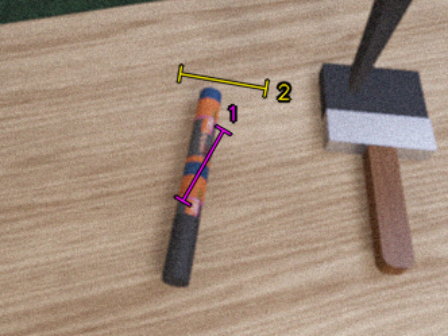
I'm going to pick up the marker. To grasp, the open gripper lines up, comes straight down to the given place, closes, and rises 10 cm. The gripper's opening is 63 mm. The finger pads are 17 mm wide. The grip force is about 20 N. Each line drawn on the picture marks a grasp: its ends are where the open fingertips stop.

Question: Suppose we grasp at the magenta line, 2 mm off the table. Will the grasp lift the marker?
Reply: No.
